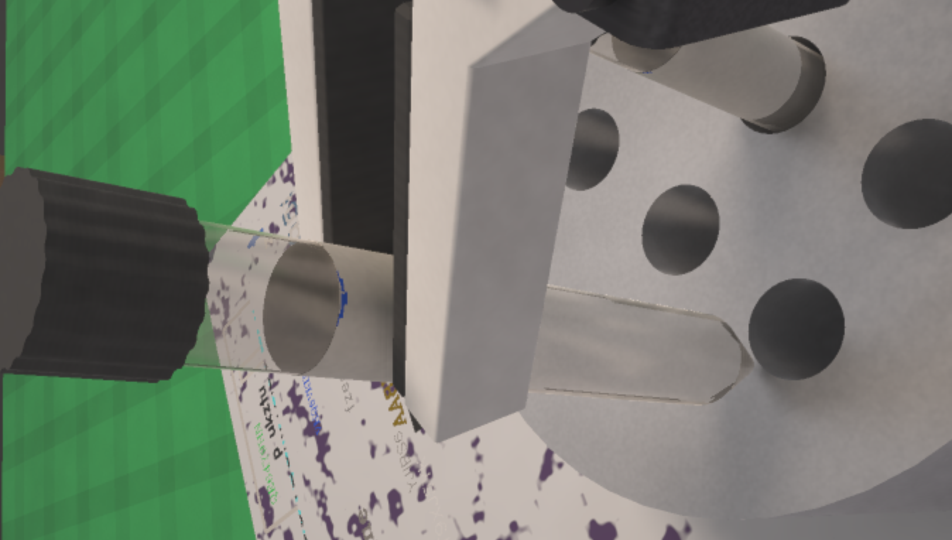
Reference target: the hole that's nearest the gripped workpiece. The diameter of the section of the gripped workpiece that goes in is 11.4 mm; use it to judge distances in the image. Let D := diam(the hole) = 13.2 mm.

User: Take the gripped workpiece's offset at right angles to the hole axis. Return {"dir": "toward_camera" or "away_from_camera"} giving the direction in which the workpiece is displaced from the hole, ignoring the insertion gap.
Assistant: {"dir": "away_from_camera"}
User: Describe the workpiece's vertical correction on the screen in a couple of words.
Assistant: Move it up
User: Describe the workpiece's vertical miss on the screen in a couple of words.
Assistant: Too far down
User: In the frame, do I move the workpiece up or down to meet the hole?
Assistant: up
